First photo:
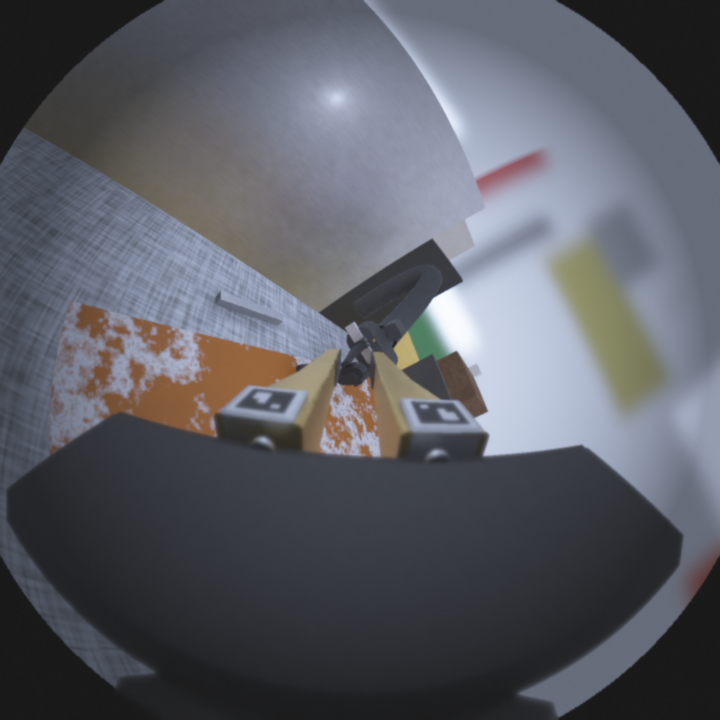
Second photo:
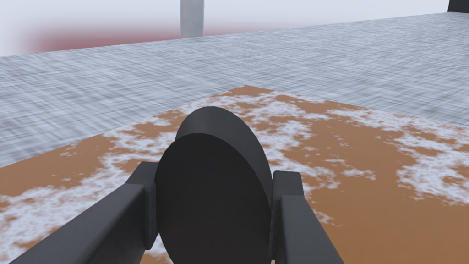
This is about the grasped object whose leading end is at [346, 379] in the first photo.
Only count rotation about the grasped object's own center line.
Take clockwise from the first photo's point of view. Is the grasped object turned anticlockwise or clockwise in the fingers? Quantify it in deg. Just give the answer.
Clockwise, 15°
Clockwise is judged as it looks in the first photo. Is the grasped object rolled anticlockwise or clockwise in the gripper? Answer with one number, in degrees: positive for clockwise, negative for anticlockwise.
15
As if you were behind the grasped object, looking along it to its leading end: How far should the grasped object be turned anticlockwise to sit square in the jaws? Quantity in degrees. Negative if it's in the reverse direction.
-15
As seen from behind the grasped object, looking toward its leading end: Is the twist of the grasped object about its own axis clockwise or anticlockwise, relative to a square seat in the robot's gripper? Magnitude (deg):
Anticlockwise, 15°
